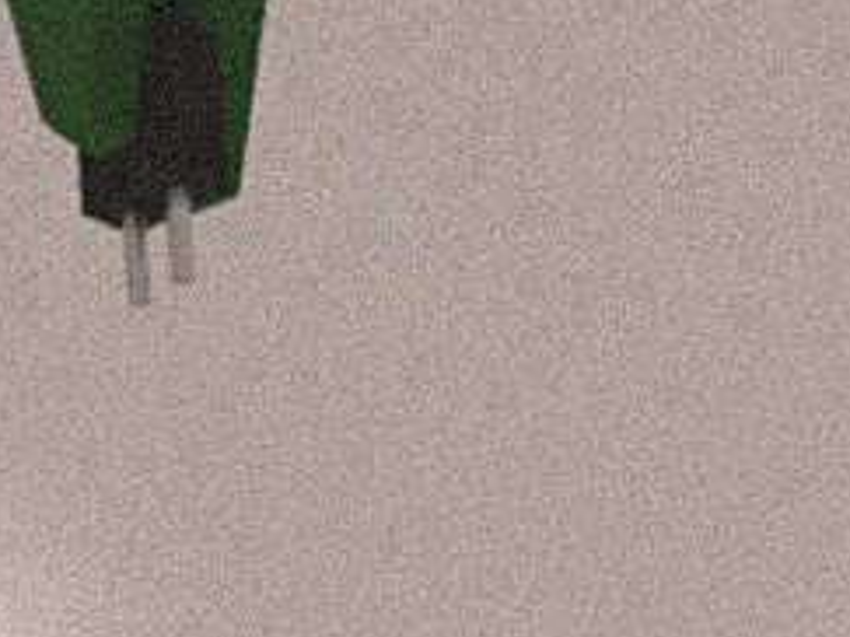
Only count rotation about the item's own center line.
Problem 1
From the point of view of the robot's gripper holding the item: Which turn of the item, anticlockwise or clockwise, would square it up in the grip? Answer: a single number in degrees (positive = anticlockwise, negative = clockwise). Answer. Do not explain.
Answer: 9
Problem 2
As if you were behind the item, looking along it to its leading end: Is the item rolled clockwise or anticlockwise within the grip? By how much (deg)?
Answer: 9 deg clockwise
